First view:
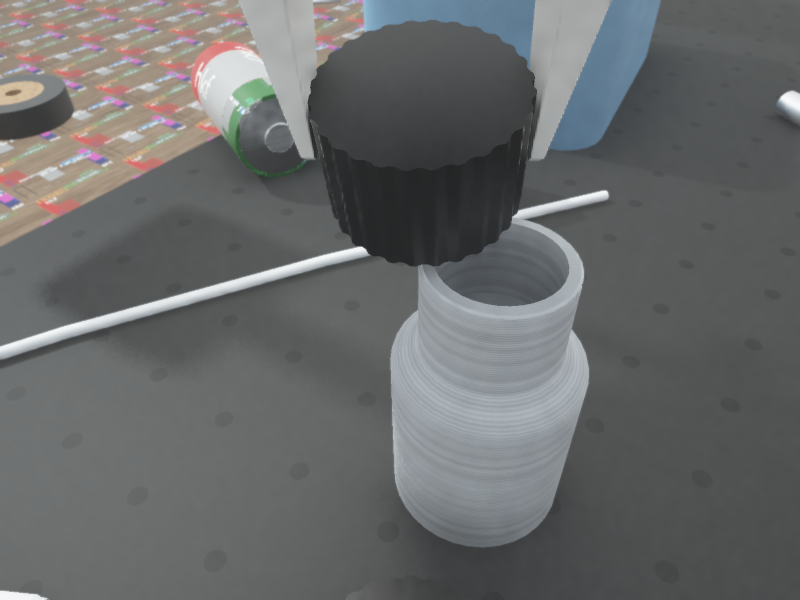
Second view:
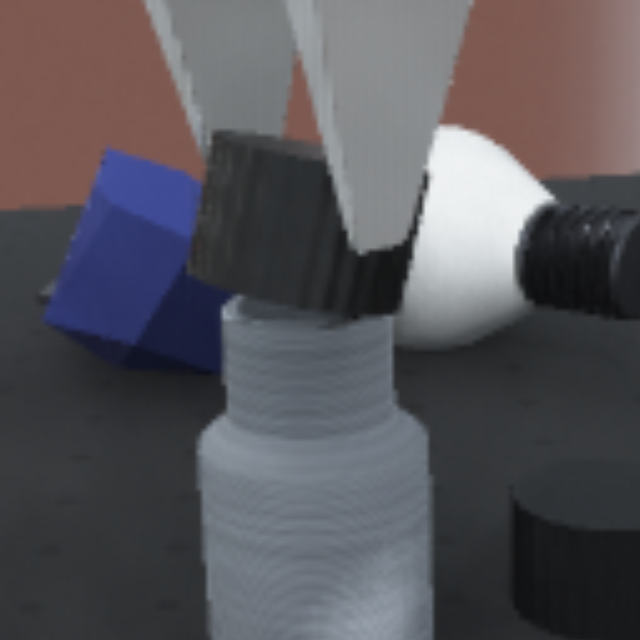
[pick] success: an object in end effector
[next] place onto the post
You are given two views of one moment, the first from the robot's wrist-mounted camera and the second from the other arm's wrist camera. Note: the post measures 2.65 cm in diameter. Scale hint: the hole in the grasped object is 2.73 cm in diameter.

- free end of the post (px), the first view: (500, 260)
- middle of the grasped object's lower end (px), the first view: (425, 189)
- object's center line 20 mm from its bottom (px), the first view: (420, 90)
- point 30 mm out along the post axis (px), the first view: (523, 77)
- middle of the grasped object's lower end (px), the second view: (292, 289)
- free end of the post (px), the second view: (305, 303)
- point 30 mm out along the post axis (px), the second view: (296, 114)
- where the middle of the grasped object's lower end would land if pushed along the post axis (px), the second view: (294, 333)
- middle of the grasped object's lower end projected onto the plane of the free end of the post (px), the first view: (424, 223)

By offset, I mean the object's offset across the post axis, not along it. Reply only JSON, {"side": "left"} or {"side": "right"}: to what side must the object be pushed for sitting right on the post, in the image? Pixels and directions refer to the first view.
{"side": "right"}

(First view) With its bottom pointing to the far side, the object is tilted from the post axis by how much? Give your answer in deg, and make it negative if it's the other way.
15

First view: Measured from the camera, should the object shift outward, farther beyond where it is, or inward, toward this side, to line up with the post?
Inward

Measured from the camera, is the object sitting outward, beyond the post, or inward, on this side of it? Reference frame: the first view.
Outward

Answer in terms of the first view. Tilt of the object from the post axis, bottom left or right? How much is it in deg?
right, 1°

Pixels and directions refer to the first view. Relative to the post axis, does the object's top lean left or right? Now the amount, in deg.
left, 1°

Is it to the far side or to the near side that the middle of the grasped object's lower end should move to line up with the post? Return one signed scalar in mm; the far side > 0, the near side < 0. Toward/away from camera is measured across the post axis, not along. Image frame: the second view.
15.9

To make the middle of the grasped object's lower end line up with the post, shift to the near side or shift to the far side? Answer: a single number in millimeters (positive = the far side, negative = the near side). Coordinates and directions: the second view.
15.9
